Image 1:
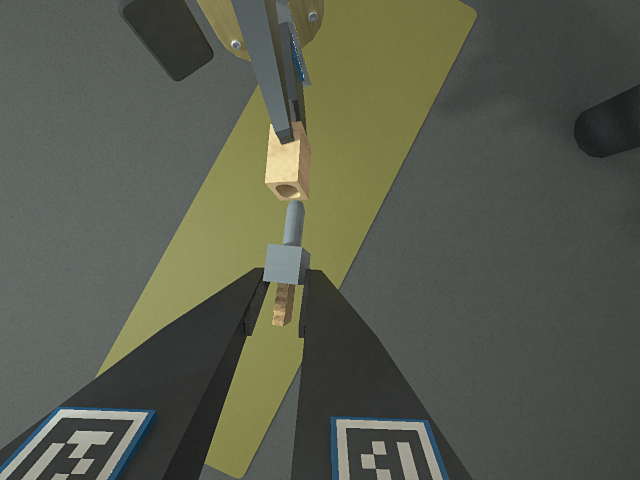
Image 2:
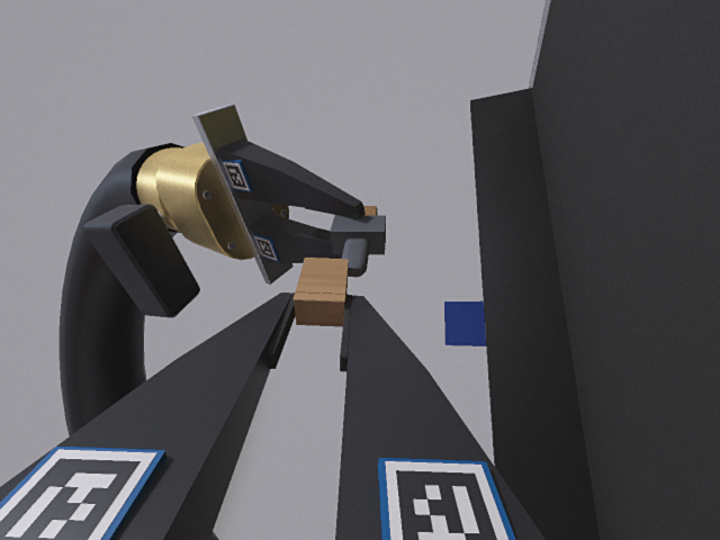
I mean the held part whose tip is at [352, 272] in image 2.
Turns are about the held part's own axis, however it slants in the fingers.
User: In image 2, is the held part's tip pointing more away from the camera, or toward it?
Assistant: Toward
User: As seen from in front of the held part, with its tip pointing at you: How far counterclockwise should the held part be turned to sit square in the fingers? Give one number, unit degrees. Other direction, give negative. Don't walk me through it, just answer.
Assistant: 6.4
